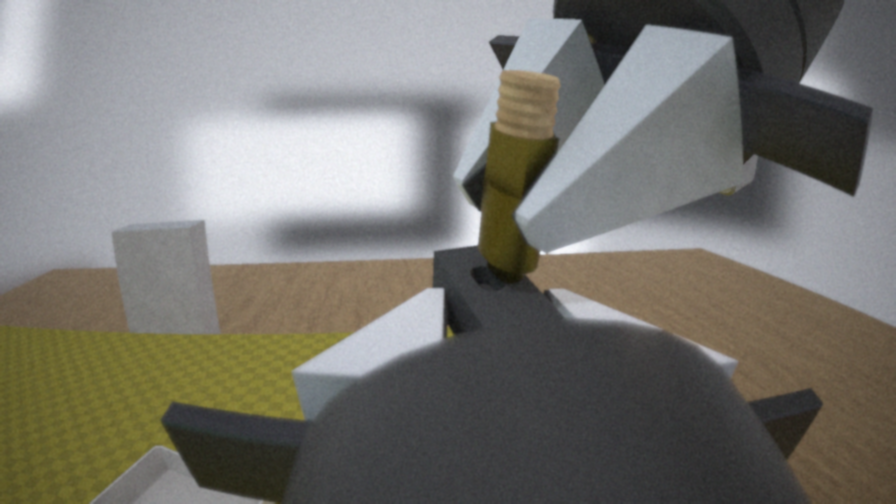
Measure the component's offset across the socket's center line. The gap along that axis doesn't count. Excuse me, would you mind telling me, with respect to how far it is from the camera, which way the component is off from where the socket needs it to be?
Too far from the camera

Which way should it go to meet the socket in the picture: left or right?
Left

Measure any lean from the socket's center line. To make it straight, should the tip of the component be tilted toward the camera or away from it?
The tip should be tilted 1.9° toward the camera.

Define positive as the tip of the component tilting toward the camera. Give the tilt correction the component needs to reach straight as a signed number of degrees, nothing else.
1.9

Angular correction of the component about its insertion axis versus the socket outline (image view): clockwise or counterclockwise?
clockwise

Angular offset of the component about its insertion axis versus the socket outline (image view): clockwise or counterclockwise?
counterclockwise
